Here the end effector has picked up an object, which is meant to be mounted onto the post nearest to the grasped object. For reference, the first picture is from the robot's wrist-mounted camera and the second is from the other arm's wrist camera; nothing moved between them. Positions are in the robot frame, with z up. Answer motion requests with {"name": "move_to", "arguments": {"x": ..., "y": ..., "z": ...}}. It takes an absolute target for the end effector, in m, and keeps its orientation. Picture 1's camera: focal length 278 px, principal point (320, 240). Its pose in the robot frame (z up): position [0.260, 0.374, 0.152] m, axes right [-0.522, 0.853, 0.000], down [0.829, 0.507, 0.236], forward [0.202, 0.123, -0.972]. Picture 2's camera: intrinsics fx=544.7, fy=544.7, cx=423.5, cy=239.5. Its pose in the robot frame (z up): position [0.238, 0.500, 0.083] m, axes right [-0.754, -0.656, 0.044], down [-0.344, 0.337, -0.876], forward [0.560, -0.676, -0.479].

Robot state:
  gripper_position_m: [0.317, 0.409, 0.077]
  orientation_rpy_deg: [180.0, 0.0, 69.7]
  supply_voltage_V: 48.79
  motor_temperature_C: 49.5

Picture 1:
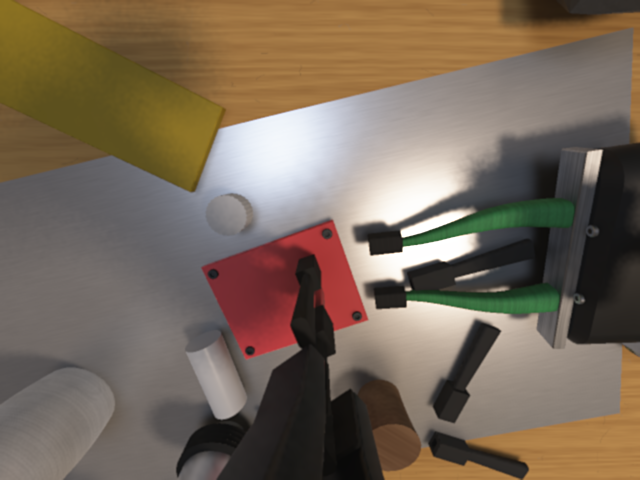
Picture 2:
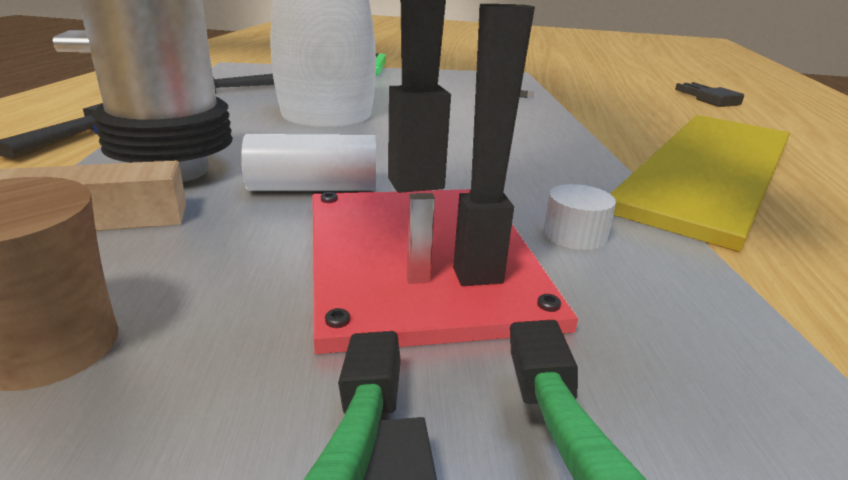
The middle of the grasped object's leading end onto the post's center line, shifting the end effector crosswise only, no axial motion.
{"name": "move_to", "arguments": {"x": 0.315, "y": 0.408, "z": 0.077}}
